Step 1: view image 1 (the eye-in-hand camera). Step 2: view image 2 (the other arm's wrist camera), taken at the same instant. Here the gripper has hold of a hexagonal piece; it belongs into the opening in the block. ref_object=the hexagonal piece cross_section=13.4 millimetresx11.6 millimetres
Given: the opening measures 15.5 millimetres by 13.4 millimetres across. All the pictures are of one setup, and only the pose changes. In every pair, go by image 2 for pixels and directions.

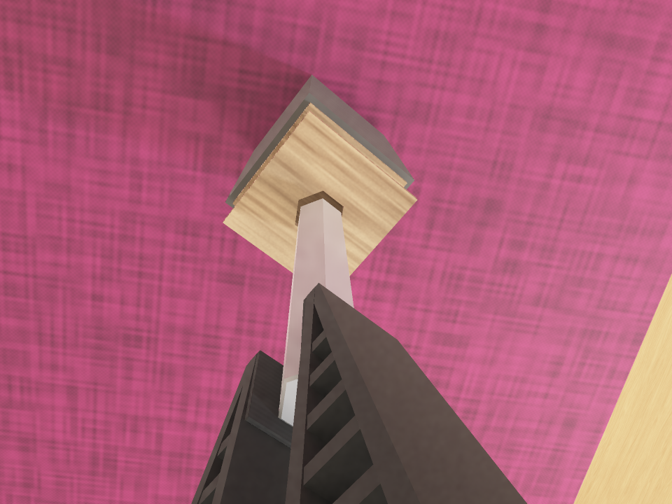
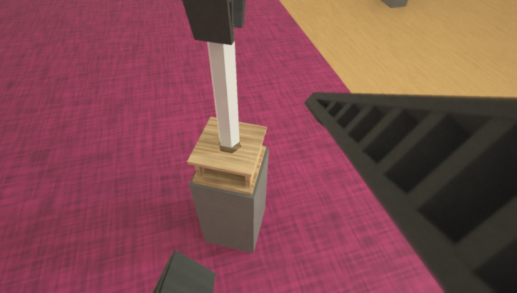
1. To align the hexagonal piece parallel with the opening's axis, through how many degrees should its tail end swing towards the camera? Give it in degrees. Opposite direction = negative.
0
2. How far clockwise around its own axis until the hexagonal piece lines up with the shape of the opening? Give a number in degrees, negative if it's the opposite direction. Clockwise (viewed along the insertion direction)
0
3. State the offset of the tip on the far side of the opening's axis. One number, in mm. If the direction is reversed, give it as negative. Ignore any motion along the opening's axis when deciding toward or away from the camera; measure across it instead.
0.0
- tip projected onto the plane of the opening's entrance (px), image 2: (229,144)
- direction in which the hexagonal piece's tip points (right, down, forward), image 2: [-0.03, 0.67, 0.74]
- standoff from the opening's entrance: 4.3 mm

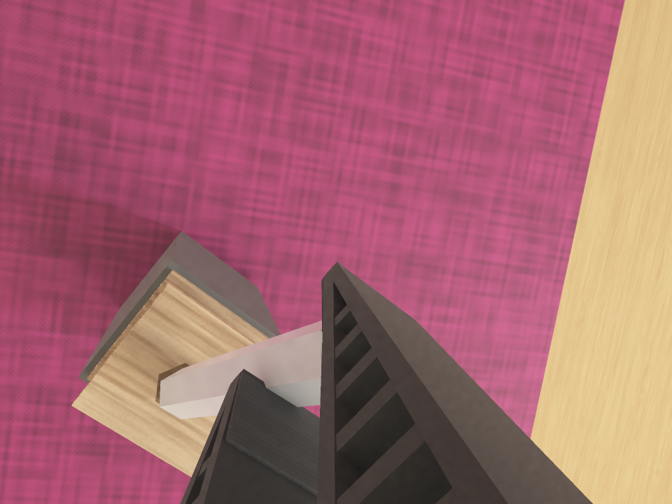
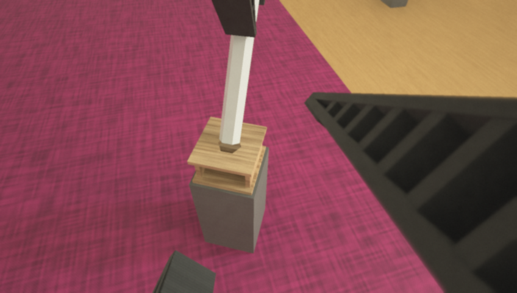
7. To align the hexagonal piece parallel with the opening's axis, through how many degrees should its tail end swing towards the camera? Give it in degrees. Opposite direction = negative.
+29
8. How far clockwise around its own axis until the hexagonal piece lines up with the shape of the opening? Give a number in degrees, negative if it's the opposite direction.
+2
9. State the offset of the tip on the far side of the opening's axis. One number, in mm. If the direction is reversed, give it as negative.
0.0
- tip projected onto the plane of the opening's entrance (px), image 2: (229,144)
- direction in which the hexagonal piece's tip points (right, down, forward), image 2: [-0.15, 0.94, 0.30]
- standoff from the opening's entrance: 3.0 mm

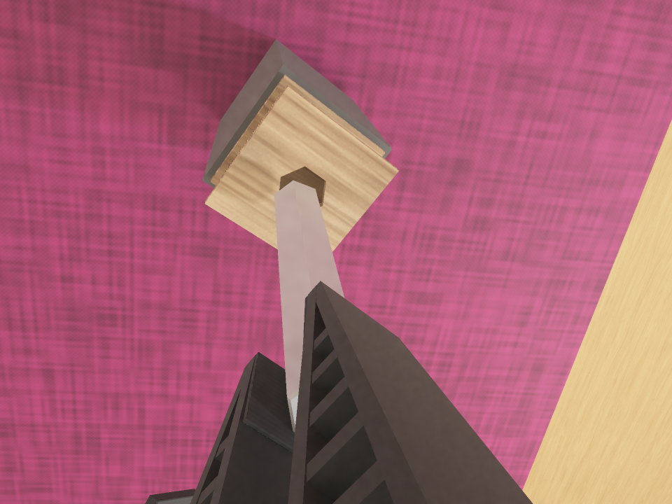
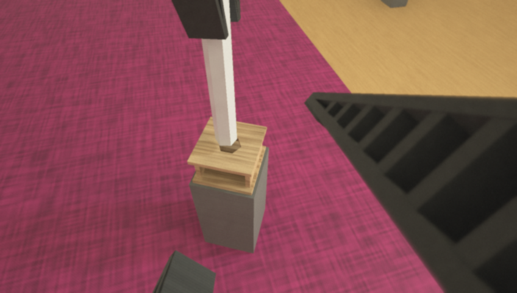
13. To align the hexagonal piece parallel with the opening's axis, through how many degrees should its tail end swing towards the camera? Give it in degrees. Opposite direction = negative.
0
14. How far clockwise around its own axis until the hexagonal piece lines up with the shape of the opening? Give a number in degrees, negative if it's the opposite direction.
+14
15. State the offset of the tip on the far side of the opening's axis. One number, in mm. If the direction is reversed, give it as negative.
-1.3
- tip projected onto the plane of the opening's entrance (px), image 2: (226,146)
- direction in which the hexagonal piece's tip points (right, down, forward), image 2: [-0.03, 0.67, 0.74]
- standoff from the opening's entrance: 6.8 mm

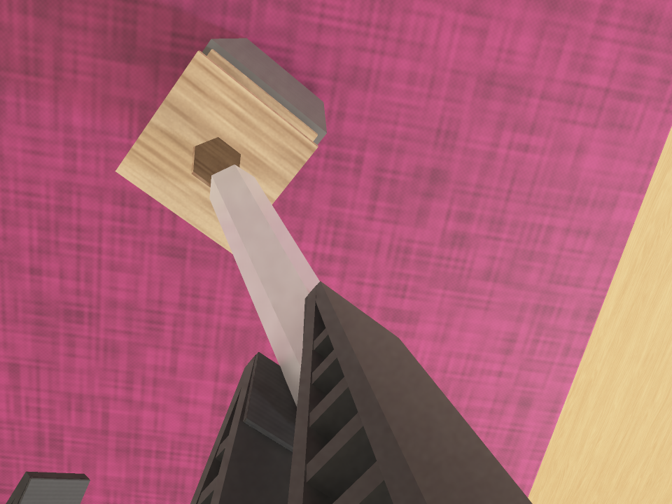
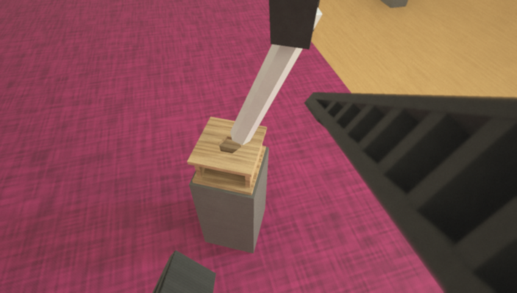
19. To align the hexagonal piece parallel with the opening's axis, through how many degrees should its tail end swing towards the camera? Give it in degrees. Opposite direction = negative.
-3
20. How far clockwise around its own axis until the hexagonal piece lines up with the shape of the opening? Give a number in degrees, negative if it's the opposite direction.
0
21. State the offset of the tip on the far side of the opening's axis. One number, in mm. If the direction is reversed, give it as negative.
-2.3
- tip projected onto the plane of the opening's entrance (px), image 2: (240,146)
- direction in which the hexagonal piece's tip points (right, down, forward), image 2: [-0.39, 0.62, 0.69]
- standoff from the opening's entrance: 9.0 mm

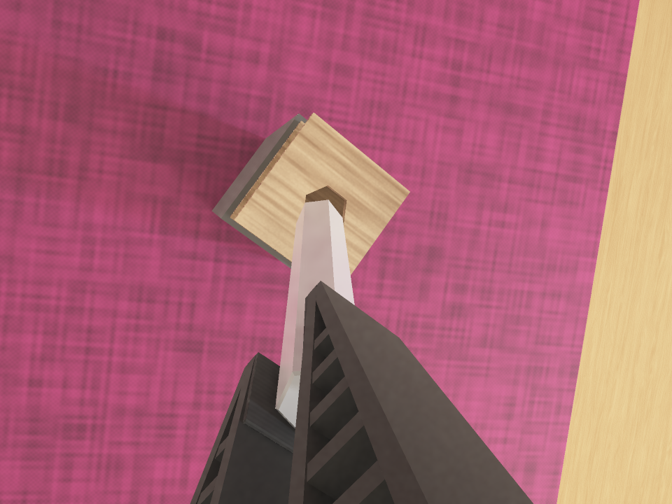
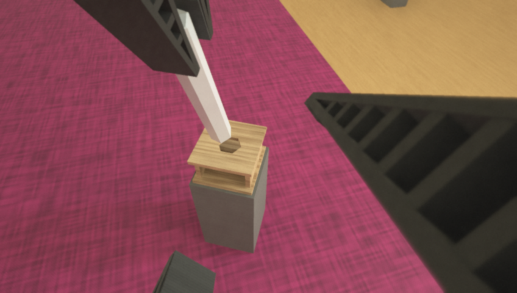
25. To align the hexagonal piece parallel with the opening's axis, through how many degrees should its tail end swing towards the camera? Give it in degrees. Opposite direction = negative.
-18
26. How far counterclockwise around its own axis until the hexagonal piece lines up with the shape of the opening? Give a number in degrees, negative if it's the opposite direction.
+14
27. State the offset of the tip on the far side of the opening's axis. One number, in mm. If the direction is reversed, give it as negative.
-3.8
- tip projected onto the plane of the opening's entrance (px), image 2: (223,149)
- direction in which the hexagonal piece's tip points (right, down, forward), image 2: [0.06, 0.39, 0.92]
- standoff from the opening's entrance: 15.0 mm
